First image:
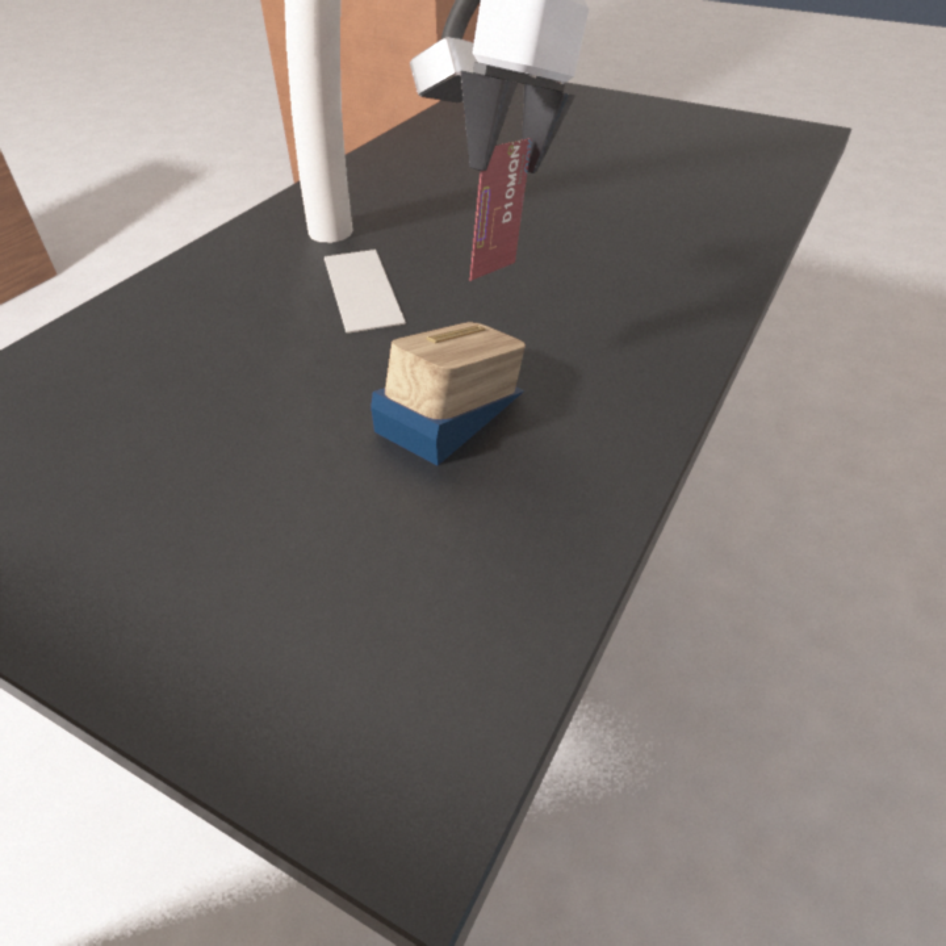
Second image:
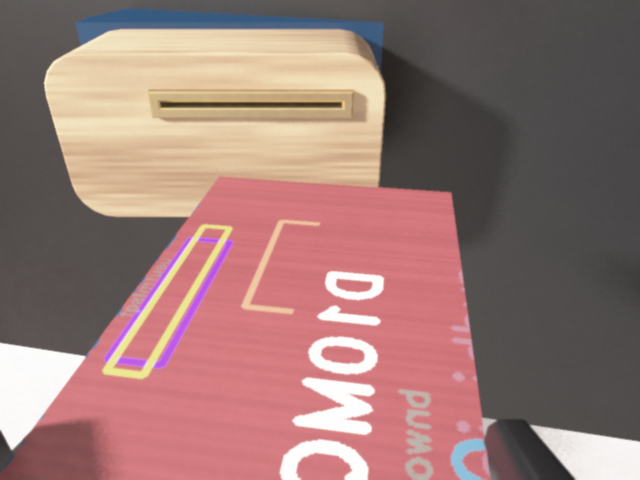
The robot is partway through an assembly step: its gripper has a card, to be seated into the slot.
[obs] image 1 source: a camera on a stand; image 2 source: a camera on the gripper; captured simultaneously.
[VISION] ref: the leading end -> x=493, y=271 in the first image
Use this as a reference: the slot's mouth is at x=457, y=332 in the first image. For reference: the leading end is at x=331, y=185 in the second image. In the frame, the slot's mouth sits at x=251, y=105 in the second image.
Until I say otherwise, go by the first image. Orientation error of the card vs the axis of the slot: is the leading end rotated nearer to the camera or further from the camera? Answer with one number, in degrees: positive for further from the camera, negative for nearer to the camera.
8
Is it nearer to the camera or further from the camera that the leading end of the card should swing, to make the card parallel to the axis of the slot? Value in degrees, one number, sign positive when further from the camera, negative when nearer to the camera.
-8
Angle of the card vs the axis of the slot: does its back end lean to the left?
Yes
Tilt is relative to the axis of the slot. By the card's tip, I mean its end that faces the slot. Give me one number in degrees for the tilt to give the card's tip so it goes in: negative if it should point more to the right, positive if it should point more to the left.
+5°
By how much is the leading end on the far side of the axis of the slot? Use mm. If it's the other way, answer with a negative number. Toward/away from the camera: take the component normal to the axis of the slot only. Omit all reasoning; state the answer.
16.8
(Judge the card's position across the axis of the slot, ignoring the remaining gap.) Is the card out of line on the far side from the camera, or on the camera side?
On the far side from the camera, 16.8 mm.
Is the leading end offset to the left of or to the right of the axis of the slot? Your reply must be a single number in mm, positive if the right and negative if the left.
17.0
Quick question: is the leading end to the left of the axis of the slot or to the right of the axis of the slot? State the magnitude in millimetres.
Right, 17.0 mm
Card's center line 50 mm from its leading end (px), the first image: x=501, y=200
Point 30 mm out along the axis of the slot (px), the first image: x=464, y=291
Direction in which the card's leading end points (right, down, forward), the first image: [-0.11, 0.80, 0.60]
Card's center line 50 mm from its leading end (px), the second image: x=286, y=335
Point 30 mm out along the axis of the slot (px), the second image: x=237, y=142
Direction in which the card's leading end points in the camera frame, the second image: [0.15, -0.54, 0.83]
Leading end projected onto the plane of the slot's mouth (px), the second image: x=328, y=121
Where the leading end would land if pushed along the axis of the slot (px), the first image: x=481, y=329
